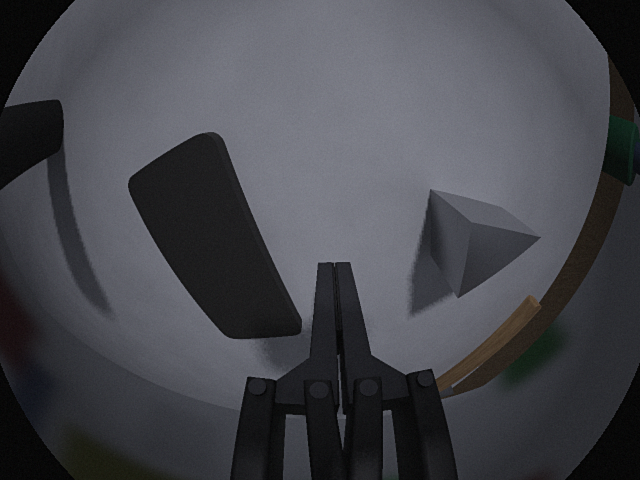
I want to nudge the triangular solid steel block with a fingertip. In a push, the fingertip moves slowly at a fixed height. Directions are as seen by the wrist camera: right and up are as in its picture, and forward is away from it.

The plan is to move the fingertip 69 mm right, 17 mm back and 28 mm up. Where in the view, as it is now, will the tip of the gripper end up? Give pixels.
[487, 214]

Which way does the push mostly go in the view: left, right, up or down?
right

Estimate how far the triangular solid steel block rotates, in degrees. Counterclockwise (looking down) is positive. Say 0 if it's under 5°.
-30

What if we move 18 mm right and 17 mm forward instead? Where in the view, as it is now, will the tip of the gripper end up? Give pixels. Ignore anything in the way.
[365, 271]
